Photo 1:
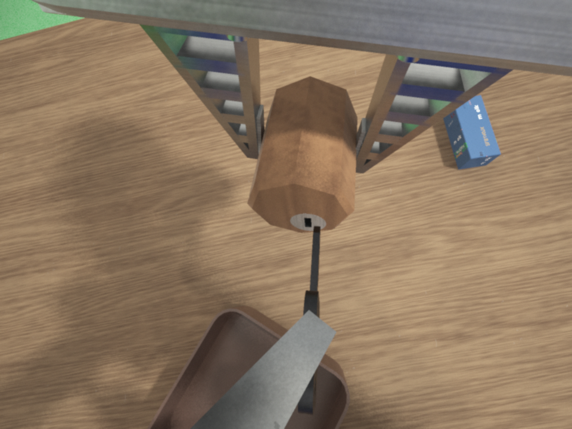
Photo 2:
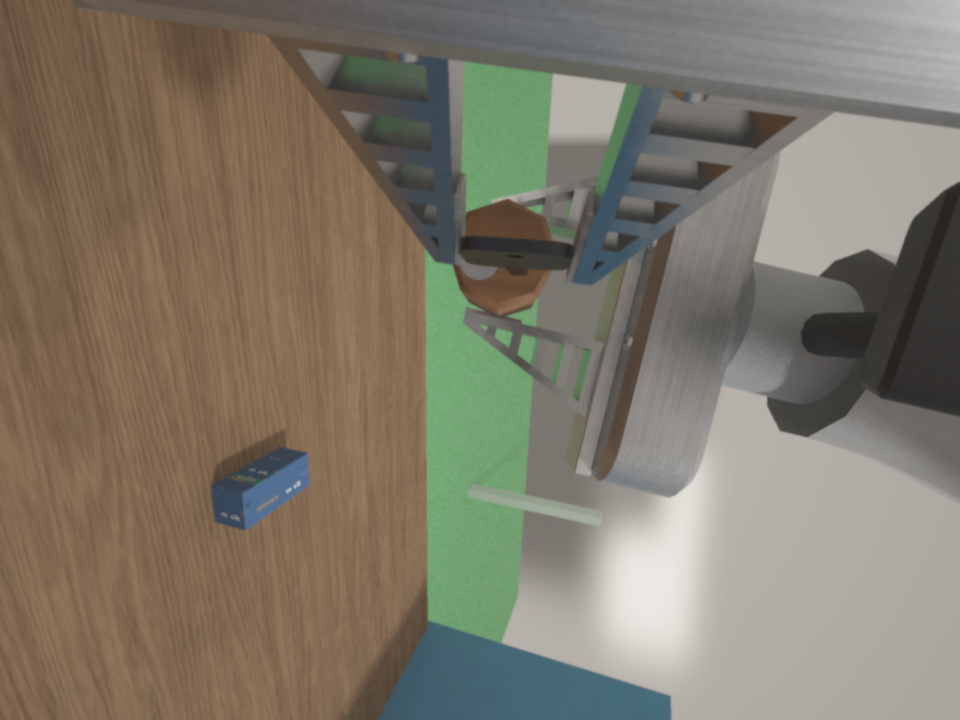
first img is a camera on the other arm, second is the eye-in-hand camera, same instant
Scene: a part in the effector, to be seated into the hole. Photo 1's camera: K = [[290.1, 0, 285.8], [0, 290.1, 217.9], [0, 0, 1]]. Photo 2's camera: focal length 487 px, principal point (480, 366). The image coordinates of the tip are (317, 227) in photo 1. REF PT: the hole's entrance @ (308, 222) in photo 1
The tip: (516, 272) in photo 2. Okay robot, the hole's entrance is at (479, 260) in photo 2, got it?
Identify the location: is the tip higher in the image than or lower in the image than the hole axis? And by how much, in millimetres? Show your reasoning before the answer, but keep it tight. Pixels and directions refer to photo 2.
Tip at (516, 272), hole at (479, 260)
Gap along the axis ≈ 7.6 mm
Pushed straight in, it lands at (516, 276)
Its miss has a component of 16.4 px toward the bottom of the picture
Scale that way ≈ 3.22 px/mm
Offset = 16.4 / 3.22 = 5.1 mm
Final answer: Lower, 5.1 mm
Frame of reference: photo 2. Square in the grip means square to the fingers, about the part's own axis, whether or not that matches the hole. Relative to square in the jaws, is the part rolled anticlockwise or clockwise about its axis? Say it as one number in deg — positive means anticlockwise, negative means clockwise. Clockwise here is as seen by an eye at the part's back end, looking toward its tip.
4
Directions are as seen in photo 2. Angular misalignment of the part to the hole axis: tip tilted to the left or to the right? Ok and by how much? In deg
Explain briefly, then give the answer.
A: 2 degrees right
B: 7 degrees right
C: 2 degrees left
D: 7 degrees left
Tip at (516, 272)
30 mm back along its center line: (515, 256)
If it were straight, that would be at (520, 251)
The difference has a component of 4.4 px to the left
At about 4.26 px/mm, that's 4.4 / 4.26 = 1.0 mm
Its back end leans asin(1.0 / 30) = 2° that way, so its tip points to the right
Final answer: A
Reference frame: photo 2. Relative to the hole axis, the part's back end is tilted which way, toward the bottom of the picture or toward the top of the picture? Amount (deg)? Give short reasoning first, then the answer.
Tip at (516, 272)
30 mm back along its center line: (515, 256)
If it were straight, that would be at (520, 251)
The difference has a component of 5.0 px toward the bottom of the picture
At about 4.28 px/mm, that's 5.0 / 4.28 = 1.2 mm
Its back end leans asin(1.2 / 30) = 2° that way, so its tip points toward the top of the picture
Final answer: Down, 2 degrees
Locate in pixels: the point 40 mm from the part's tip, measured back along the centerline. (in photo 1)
(309, 384)
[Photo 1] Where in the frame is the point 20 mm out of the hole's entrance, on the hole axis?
(301, 279)
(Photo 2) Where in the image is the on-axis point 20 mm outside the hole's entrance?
(475, 246)
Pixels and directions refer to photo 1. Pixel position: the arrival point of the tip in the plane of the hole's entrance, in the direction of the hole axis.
(319, 205)
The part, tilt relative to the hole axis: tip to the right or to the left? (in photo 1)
Left
